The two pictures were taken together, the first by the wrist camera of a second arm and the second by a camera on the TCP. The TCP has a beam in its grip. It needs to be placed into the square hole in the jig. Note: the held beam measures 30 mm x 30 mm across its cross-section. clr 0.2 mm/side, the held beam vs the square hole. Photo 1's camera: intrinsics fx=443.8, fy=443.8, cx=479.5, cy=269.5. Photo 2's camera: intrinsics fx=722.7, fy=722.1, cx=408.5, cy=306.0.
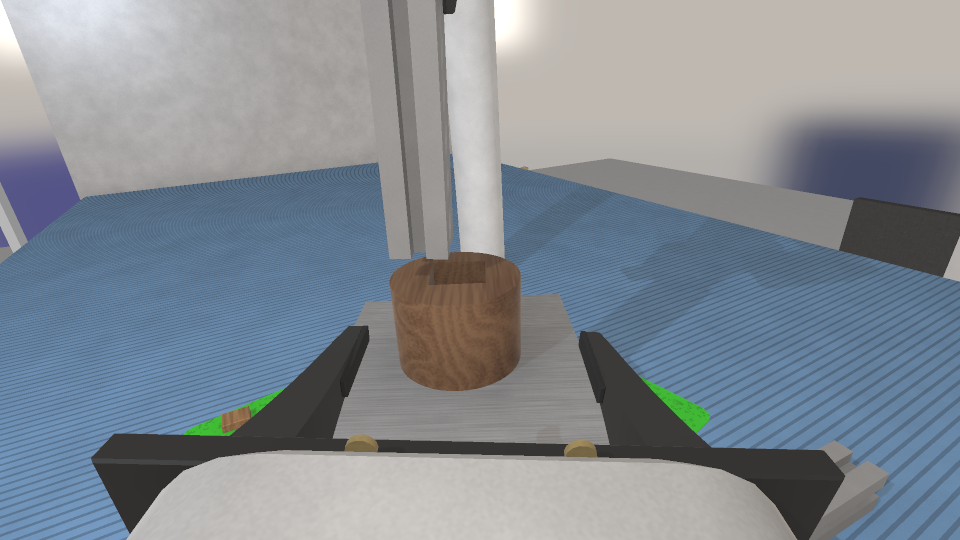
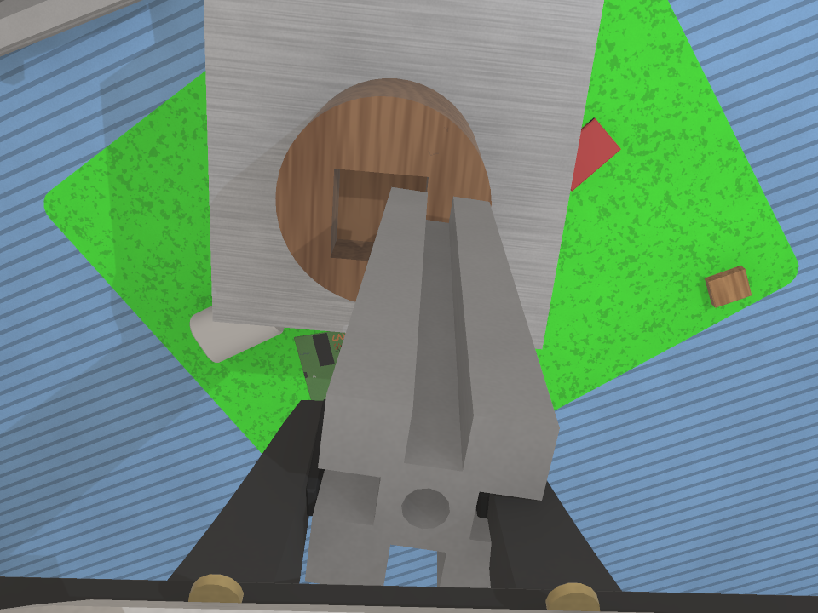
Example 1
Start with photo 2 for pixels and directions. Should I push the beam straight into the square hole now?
Not yet. Tilt the beam's tail end 3° farther from the camera, pivoting on its tip. Turn it 3° counterclockwise, as seen from its tail end. Move the beam 18.0 mm left and 1.5 mm closer to the camera. Then push it straight in.
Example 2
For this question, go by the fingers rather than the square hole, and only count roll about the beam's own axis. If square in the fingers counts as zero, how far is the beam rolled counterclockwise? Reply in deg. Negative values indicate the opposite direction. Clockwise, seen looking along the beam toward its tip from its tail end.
-7
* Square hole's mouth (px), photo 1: (458, 272)
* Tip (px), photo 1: (423, 247)
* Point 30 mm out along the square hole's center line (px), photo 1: (454, 219)
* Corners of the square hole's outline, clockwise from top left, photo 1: (432, 262), (484, 260), (486, 282), (428, 285)
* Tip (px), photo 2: (432, 241)
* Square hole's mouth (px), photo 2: (378, 218)
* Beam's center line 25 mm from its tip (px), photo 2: (432, 265)
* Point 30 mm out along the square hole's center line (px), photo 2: (372, 248)
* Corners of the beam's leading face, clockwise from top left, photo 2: (391, 187), (489, 201), (472, 293), (379, 279)
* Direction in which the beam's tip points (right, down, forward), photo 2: [0.04, -0.35, 0.94]
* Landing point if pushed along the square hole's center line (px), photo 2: (432, 227)
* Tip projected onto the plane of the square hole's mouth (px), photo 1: (425, 272)
